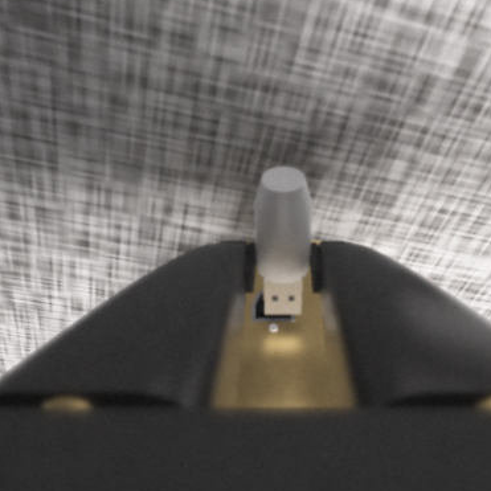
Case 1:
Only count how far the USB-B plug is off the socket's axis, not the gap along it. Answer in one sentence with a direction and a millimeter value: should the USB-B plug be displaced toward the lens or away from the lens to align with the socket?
It should be displaced 2.6 mm away from the lens.
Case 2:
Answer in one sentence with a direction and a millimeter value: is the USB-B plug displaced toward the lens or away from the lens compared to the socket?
It is displaced 2.6 mm toward the lens.
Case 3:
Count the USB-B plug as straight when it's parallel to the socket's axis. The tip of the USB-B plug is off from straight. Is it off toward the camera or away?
away
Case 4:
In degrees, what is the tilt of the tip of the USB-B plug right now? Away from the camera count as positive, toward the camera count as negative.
+3°
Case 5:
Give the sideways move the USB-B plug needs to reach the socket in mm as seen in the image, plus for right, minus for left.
-2.2 mm
